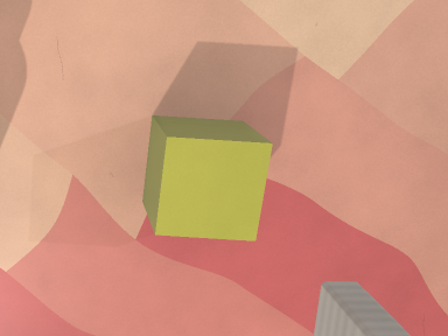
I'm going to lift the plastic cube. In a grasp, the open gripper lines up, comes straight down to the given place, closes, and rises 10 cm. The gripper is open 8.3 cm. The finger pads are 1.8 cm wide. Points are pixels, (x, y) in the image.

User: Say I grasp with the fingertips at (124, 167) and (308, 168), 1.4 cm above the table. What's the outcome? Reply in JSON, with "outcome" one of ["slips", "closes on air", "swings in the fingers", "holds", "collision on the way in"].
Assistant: {"outcome": "holds"}
